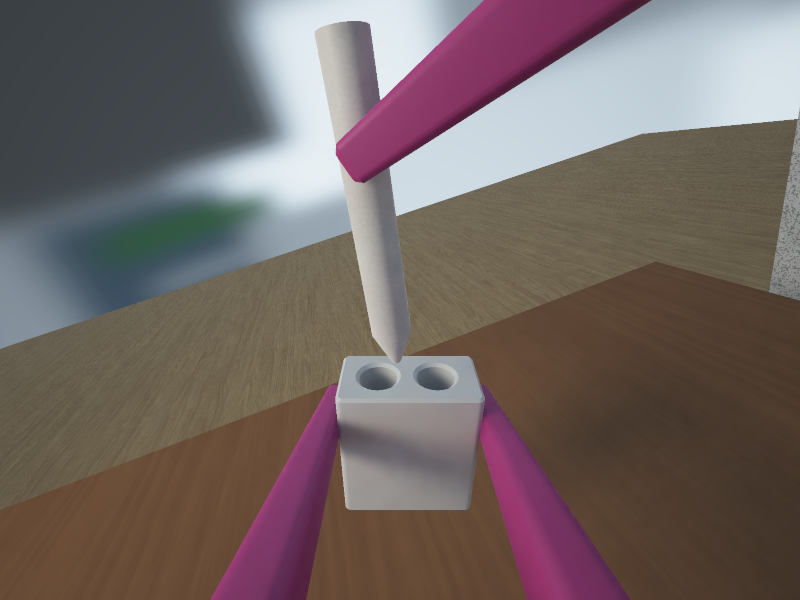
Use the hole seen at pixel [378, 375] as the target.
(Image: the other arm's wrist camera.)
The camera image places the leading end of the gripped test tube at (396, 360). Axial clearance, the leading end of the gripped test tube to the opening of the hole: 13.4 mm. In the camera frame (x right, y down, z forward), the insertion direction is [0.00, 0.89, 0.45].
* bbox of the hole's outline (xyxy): [359, 364, 397, 387]
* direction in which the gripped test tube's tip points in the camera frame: [0.13, 0.89, 0.44]
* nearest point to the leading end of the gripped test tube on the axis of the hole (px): (377, 343)
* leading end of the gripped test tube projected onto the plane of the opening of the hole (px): (396, 393)
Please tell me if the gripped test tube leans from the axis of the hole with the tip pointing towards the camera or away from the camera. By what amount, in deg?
1° towards
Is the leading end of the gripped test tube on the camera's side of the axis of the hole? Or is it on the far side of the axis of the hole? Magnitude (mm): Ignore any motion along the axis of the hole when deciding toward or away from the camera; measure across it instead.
10 mm to the camera's side
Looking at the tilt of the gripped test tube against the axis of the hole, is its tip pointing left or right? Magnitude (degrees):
8° right
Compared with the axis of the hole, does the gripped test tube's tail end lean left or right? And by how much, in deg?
8° left
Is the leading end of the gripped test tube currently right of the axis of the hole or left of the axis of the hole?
right
